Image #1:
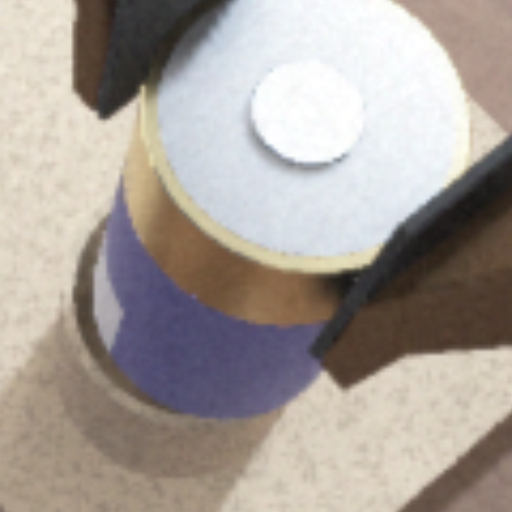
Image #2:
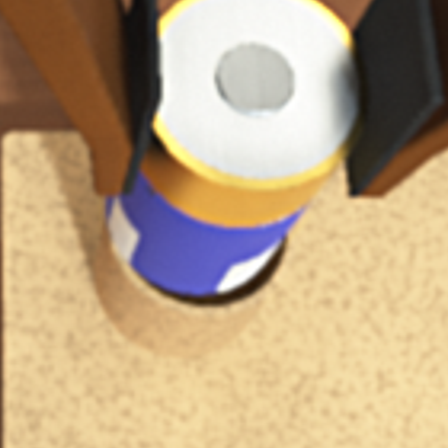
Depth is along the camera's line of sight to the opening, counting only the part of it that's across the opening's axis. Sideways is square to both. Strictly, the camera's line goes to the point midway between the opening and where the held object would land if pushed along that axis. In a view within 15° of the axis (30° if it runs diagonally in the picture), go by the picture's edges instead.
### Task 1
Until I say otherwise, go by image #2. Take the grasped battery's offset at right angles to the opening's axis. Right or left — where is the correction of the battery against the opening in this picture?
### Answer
Right
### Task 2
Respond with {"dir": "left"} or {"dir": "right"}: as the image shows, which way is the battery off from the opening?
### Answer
{"dir": "left"}
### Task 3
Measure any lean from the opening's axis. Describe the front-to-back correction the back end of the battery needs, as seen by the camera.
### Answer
Leaning away from the camera
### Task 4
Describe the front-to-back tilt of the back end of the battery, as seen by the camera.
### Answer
Leaning toward the camera
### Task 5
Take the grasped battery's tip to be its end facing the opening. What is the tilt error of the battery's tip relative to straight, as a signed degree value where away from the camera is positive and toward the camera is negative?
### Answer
+2°
